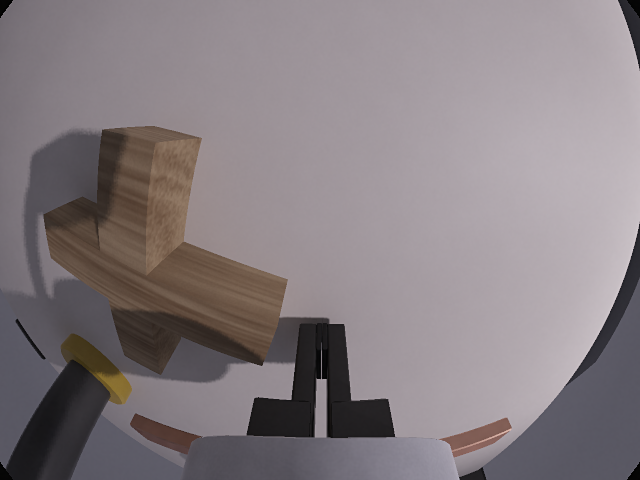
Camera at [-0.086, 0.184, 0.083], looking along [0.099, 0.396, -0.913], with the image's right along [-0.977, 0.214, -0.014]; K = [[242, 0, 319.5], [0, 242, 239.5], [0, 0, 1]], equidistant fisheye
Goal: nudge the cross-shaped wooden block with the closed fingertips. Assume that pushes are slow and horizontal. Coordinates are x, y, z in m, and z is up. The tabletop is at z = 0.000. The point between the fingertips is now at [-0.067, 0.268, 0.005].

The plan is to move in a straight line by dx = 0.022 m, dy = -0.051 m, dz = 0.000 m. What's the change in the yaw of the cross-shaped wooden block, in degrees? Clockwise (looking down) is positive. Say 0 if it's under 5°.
-25

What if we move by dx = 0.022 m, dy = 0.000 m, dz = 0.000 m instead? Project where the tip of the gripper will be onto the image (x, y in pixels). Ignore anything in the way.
[277, 344]

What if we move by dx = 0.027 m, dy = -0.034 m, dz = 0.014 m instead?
[230, 313]
